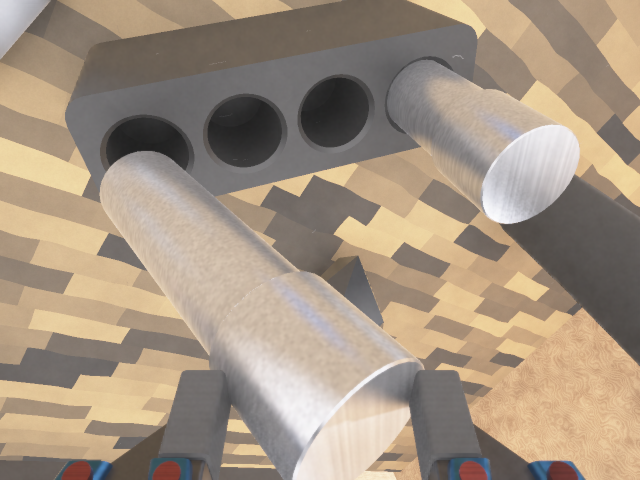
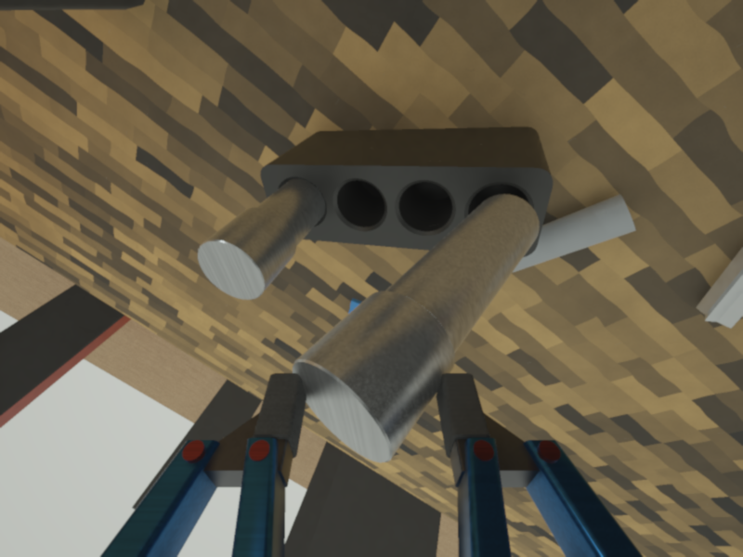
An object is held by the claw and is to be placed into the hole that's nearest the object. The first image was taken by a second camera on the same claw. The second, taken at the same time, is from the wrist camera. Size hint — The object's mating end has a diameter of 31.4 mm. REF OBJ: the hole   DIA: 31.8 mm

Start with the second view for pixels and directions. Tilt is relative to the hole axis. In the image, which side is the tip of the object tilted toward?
Right

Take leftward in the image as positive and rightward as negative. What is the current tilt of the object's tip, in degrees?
-20.7°

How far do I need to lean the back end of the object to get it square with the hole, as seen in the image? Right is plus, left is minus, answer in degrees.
20.7°

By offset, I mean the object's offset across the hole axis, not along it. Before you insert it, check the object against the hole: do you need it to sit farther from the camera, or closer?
Farther

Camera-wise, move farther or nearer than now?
Farther

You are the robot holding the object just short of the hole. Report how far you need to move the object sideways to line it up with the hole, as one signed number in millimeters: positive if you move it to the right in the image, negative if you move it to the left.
-4.2 mm

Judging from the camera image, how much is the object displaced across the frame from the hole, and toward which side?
4.2 mm toward the right
